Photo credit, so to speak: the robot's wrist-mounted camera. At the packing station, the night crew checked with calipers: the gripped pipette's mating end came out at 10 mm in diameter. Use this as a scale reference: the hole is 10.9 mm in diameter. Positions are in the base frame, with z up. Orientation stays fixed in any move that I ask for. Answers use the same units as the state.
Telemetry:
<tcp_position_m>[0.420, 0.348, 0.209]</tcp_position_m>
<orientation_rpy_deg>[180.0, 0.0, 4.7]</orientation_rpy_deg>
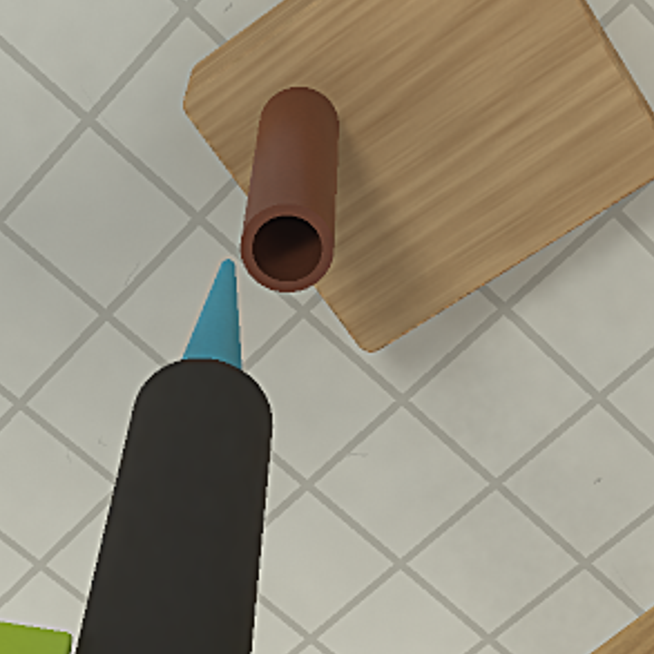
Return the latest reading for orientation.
[180.0, 0.0, 4.7]

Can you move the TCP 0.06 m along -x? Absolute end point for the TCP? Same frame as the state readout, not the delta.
[0.360, 0.348, 0.209]
